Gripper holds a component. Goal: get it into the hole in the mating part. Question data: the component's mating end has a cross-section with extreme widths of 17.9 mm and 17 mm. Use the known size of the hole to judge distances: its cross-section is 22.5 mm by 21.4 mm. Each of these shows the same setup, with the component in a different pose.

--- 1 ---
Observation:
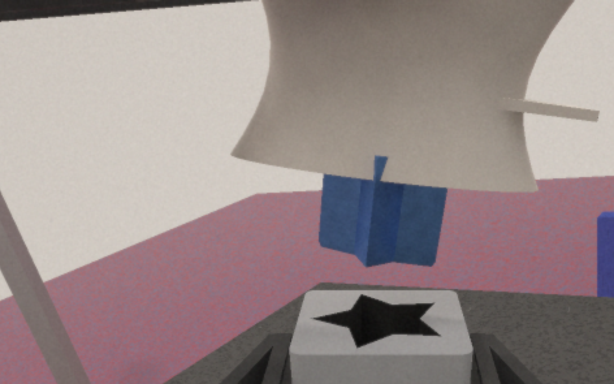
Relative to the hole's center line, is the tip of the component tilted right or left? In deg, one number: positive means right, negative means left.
-7
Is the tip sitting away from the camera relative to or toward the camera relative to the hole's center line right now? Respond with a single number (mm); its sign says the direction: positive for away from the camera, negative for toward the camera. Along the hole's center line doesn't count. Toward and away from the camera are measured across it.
-3
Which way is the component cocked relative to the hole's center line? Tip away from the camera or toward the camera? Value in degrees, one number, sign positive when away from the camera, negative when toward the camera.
-2
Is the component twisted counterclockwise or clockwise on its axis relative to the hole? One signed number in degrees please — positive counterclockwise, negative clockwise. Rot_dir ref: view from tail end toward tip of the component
6
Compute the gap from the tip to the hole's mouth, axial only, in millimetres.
12 mm

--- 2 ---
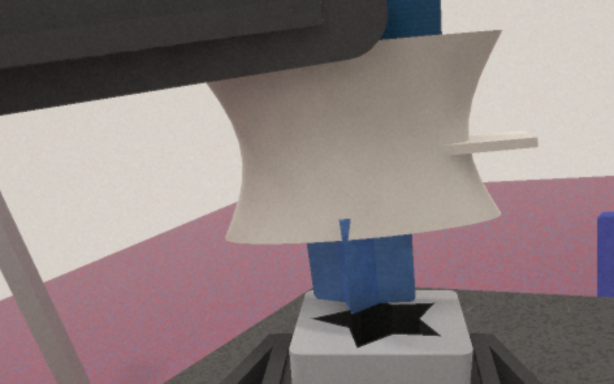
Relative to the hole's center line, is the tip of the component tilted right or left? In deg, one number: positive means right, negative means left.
5
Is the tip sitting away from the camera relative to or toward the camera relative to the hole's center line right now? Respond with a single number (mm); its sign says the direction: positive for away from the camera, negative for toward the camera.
5
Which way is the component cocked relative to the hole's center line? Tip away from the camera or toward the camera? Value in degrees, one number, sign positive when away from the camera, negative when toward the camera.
-2
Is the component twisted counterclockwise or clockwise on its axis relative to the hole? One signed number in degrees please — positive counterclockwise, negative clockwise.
1
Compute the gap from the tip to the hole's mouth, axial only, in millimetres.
2 mm

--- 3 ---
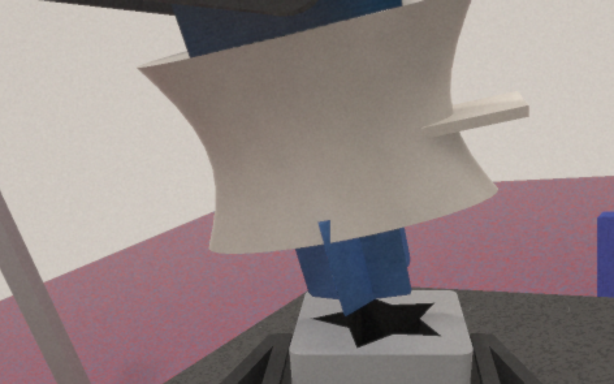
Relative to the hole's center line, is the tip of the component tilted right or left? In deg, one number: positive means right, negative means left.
12
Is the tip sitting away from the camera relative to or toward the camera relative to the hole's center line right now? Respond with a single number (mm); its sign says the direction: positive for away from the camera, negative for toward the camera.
0
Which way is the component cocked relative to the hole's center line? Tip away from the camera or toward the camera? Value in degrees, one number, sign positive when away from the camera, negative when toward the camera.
6
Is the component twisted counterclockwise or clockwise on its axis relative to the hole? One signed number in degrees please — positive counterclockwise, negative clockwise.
-2
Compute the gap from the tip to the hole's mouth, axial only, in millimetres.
6 mm

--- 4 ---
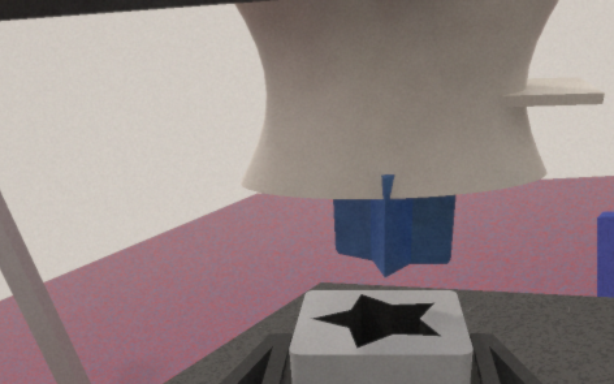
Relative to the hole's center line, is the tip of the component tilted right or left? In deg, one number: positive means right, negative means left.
0
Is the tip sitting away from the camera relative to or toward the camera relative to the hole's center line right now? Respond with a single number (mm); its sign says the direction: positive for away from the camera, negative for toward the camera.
0
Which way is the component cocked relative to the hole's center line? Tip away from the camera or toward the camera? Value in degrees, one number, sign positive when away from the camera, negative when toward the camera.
9
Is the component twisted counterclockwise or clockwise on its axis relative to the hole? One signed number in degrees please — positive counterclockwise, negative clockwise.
7
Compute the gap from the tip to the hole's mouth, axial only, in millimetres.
12 mm
